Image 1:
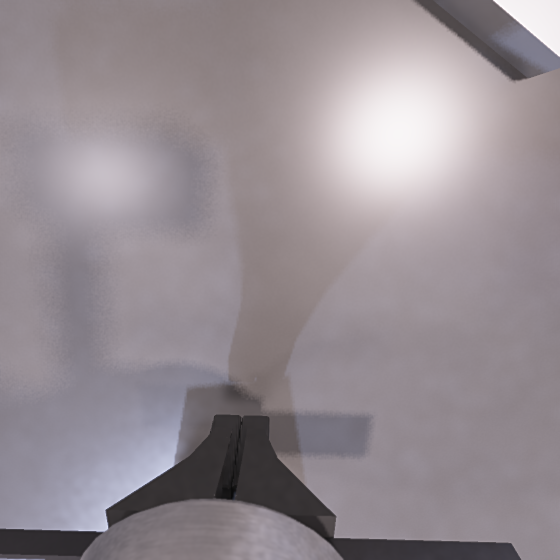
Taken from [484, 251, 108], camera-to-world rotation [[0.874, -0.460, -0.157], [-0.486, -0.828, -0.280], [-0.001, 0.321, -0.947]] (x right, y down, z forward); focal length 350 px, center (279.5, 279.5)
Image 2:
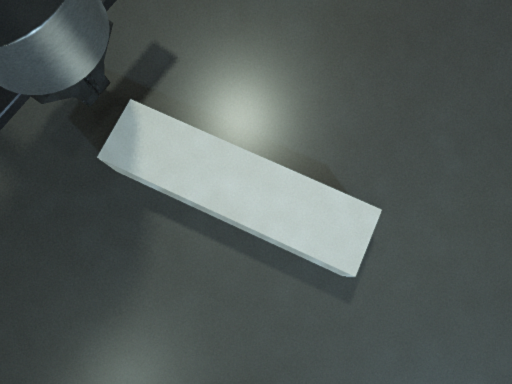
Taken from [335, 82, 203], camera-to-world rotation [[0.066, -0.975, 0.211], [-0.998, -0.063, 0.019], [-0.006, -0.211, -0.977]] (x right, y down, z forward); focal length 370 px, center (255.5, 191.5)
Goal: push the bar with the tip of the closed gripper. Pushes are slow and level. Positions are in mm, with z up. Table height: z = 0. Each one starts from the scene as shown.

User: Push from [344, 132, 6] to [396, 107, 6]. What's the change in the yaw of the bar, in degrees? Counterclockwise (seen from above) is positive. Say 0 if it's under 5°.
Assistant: -35

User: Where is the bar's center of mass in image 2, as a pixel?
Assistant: [238, 189]

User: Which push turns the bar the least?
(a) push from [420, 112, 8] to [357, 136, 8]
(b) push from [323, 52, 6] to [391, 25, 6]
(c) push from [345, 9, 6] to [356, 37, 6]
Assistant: (c)

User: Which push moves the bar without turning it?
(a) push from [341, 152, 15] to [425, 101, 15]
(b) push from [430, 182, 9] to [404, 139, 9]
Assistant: (b)

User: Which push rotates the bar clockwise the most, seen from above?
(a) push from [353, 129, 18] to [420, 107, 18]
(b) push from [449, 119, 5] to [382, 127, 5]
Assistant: (a)
